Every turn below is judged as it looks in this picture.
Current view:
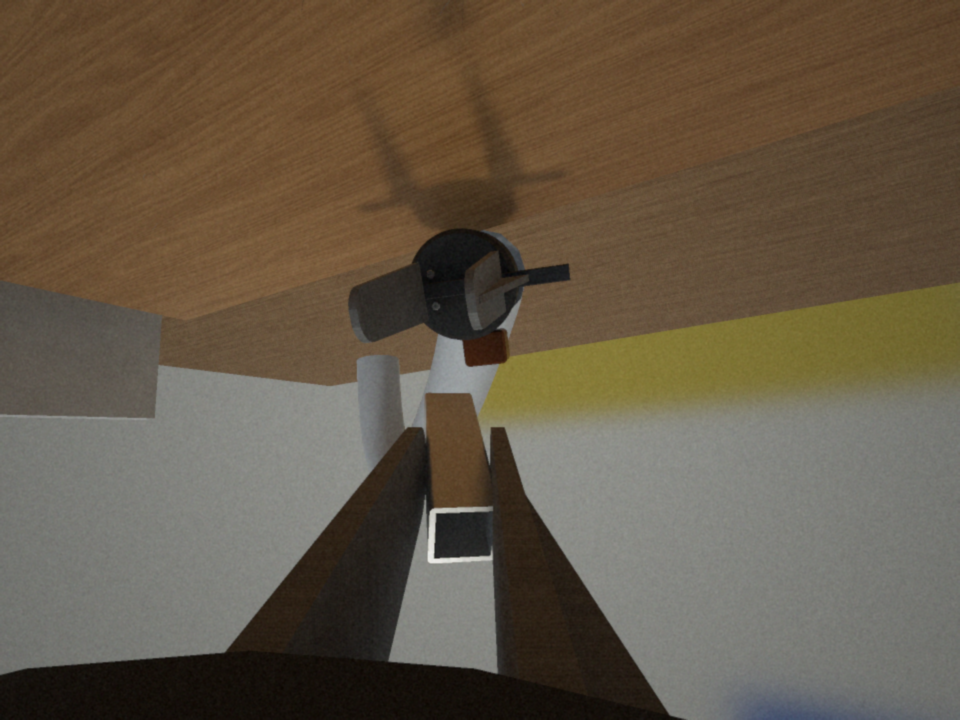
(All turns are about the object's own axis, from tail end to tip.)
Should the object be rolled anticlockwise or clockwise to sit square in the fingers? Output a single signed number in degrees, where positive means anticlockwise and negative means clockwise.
4
